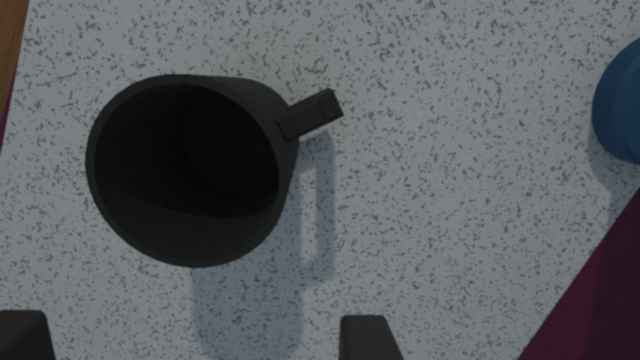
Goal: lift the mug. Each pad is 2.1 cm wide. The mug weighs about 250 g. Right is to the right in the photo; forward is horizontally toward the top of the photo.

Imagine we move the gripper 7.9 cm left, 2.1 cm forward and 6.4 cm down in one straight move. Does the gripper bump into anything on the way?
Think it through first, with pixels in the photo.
Path of the gripper's tip: [197, 354] to [37, 178]
Height above the table: 17.4 cm to 11.0 cm
Nothing is in the way.
Answer: No
